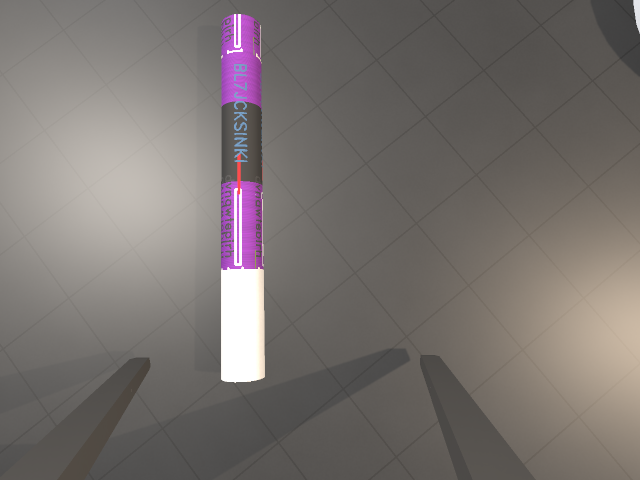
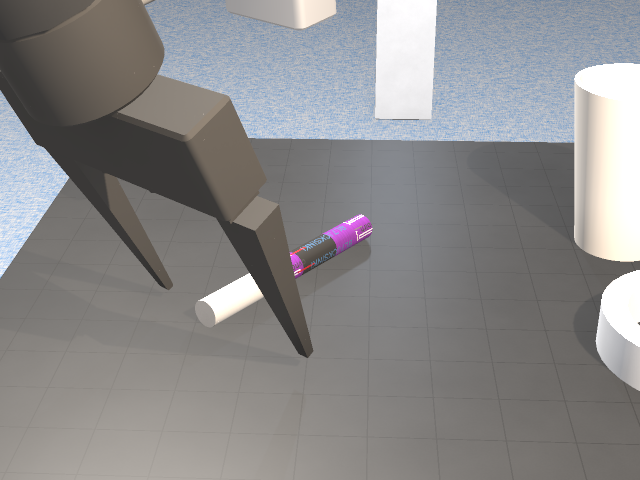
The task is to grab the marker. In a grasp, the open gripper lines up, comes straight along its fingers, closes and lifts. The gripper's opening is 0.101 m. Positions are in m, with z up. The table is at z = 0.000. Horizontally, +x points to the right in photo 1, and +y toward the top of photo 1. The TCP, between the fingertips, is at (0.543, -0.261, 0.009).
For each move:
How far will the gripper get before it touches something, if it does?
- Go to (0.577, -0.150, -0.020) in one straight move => About 0.034 m
